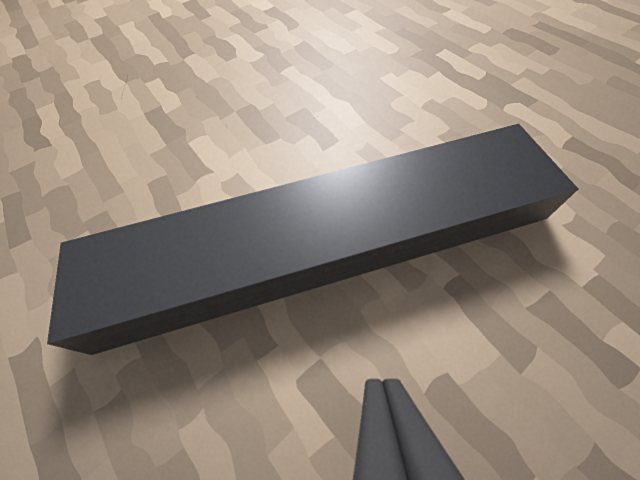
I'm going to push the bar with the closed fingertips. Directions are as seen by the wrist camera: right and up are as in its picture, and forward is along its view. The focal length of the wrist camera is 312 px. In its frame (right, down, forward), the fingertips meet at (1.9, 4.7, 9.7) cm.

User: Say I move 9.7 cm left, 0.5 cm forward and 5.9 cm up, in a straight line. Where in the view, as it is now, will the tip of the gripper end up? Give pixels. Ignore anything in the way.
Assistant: (80, 203)

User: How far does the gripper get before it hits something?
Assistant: All the way
